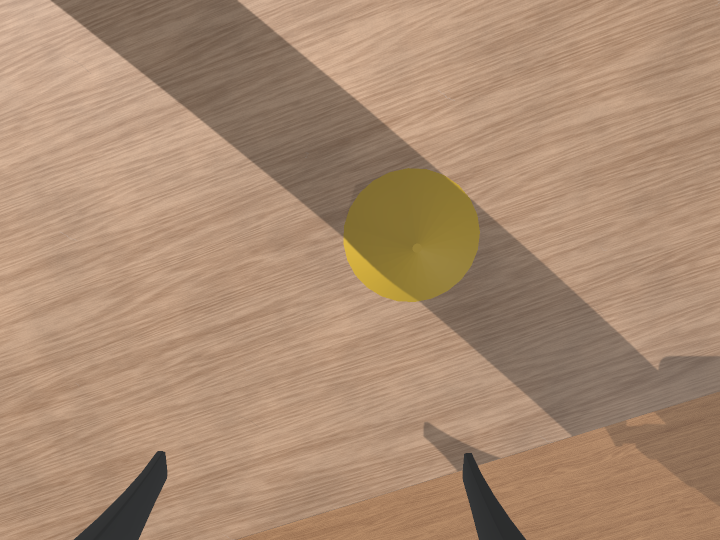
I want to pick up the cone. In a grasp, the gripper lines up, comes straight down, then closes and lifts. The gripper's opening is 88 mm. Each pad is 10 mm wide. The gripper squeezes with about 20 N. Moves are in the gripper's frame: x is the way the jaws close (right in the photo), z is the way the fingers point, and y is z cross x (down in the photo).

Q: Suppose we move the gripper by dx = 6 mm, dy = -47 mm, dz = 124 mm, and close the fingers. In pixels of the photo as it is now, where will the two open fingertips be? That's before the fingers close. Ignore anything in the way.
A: [258, 226] and [429, 229]

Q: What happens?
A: A finger hits the cone on the way in.

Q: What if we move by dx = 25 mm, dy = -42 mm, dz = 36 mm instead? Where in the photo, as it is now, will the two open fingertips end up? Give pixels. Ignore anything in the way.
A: [268, 289] and [522, 292]

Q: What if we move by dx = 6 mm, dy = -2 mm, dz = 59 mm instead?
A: [232, 365] and [446, 367]

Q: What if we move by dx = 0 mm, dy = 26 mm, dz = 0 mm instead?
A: [174, 535] and [457, 536]
